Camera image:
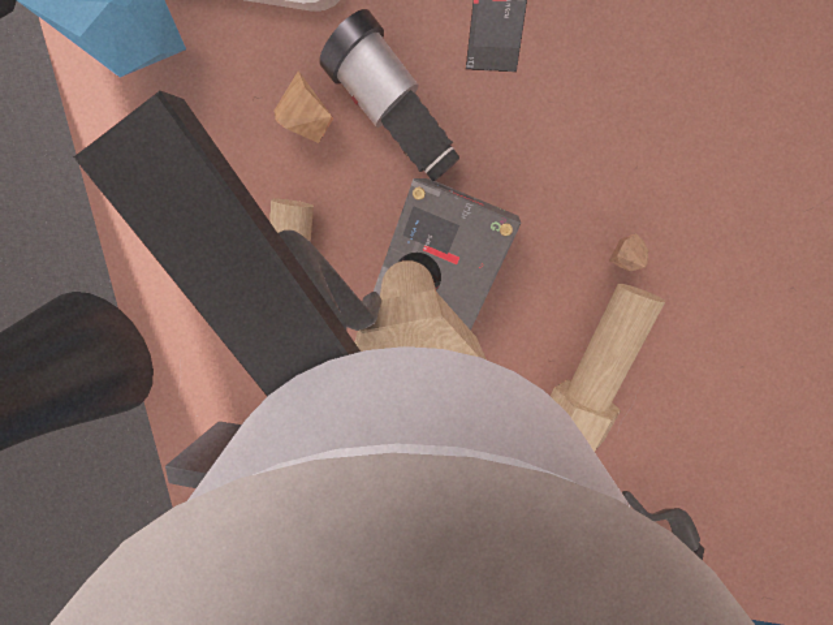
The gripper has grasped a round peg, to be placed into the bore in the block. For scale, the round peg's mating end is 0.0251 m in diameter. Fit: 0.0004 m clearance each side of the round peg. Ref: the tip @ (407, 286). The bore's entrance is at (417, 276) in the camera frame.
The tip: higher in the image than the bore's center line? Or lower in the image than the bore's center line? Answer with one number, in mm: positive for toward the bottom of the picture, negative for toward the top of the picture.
+0.1
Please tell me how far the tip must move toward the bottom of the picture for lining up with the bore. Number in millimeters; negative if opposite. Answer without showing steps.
-0.1
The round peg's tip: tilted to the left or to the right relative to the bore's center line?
left
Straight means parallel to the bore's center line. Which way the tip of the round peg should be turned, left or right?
It should be turned to the right.
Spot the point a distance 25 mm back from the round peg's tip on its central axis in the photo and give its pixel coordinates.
(408, 302)
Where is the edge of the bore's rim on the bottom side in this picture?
(417, 299)
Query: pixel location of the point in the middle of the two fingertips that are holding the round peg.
(413, 358)
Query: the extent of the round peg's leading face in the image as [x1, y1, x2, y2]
[381, 260, 433, 310]
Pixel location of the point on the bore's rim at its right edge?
(441, 277)
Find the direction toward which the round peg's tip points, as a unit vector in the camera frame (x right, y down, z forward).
[-0.04, -0.34, 0.94]
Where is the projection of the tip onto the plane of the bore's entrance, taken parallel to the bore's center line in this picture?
(416, 276)
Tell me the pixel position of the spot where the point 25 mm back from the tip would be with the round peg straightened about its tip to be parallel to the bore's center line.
(394, 300)
